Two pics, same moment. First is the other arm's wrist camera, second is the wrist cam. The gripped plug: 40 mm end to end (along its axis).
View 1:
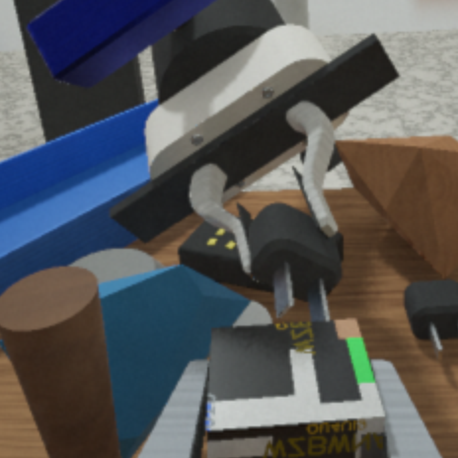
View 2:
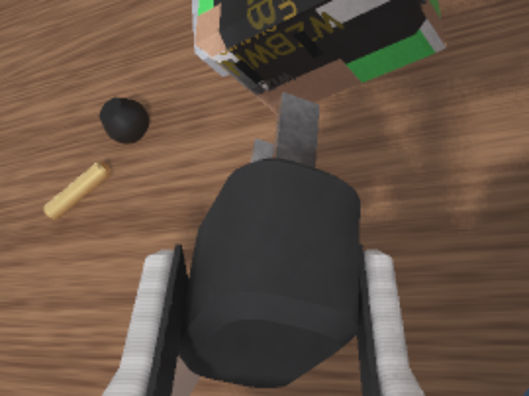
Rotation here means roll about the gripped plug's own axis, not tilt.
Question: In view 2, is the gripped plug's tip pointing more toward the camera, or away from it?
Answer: Away
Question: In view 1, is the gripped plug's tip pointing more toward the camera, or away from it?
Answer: Toward
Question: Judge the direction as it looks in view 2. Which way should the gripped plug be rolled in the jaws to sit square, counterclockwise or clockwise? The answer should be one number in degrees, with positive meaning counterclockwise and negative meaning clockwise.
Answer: +23
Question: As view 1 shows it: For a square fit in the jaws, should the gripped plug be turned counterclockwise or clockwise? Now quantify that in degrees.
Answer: 23 degrees clockwise
